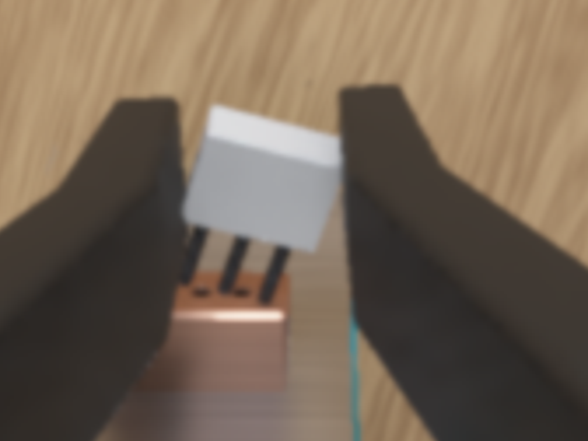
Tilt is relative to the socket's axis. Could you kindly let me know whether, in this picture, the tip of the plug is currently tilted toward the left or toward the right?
The tip is tilted toward the left.

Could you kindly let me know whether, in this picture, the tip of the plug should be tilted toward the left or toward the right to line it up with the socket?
The tip should be tilted toward the right.

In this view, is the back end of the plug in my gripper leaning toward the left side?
No

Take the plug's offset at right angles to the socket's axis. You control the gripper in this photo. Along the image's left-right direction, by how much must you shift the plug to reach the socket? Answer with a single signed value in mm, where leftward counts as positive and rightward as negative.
+2.8 mm

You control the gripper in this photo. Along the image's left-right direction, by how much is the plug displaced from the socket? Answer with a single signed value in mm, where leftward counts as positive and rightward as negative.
-2.8 mm

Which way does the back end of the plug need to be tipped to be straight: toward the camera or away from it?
The back end needs to be tipped away from the camera.

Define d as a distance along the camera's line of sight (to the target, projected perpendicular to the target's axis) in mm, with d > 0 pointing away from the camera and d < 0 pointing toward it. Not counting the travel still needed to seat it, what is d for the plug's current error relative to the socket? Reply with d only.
-3.6

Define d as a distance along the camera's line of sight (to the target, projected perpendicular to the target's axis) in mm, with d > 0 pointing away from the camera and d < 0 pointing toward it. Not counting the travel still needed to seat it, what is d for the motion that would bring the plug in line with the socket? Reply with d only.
3.6
